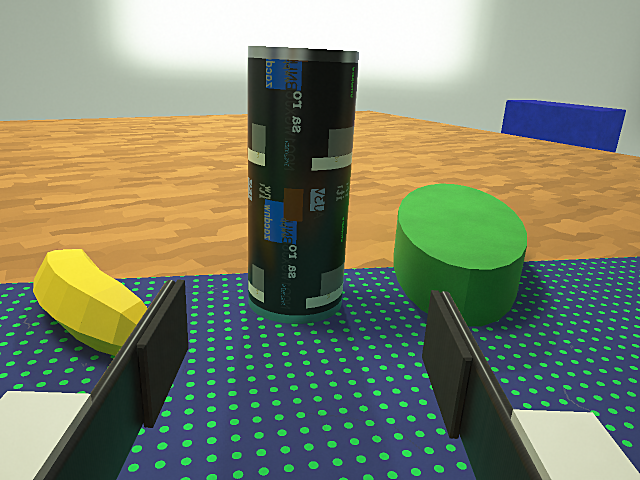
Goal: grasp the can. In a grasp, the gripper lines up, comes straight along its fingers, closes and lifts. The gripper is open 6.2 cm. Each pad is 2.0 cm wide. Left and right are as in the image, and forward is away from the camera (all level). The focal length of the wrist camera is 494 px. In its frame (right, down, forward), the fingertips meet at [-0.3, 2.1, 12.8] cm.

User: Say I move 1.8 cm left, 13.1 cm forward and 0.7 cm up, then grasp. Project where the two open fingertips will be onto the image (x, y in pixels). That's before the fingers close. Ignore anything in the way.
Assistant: [216, 172] and [339, 178]

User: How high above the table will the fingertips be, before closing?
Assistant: 7.4 cm

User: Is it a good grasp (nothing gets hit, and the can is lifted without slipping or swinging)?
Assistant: No

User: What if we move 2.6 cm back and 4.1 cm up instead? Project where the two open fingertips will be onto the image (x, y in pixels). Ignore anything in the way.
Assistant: [140, 183] and [482, 199]

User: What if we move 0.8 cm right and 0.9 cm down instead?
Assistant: [218, 345] and [451, 355]

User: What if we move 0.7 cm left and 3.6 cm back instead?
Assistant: [102, 405] and [427, 417]

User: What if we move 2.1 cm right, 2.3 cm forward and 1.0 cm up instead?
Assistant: [278, 248] and [486, 257]

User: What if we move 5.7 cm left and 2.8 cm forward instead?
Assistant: [26, 262] and [227, 270]

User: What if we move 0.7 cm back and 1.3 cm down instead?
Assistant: [183, 373] and [424, 382]

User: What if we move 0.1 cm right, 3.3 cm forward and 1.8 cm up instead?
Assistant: [214, 209] and [413, 218]
